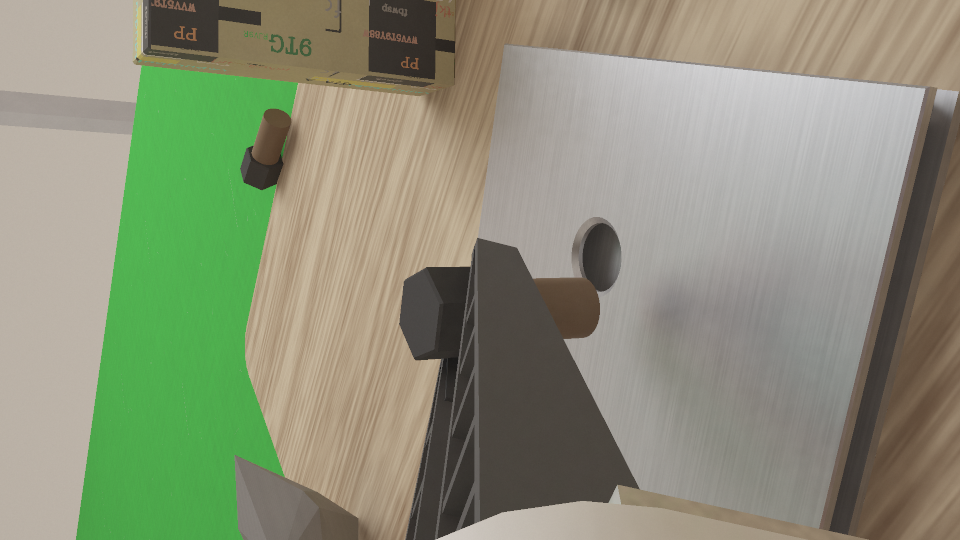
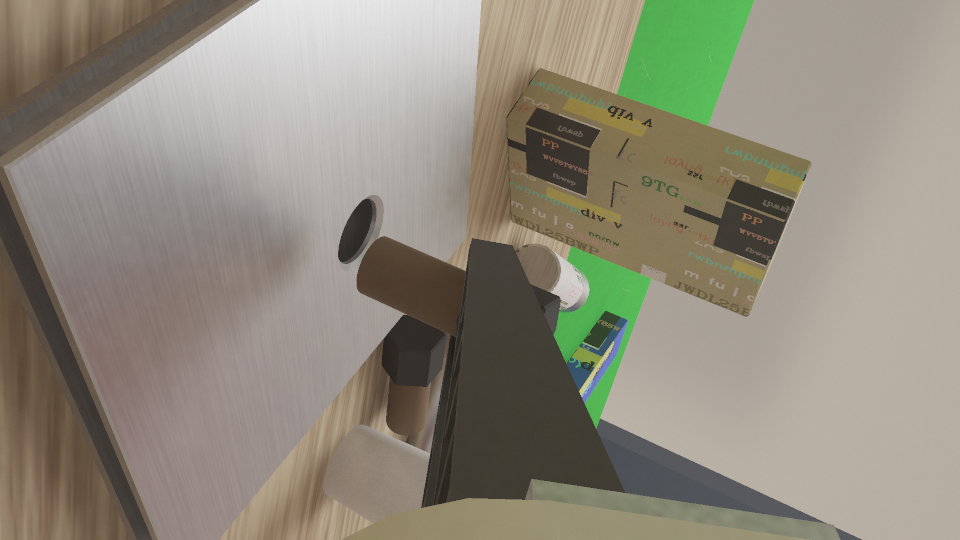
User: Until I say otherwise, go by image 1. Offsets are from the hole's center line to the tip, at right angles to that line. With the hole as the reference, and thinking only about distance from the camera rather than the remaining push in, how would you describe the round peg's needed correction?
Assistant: Further from the camera
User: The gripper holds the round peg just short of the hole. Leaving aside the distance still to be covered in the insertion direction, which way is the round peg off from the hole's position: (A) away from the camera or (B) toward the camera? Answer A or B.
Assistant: B
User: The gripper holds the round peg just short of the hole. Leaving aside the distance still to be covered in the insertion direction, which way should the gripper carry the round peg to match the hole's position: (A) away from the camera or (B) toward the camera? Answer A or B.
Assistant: A
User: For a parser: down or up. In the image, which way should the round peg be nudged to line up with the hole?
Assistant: up
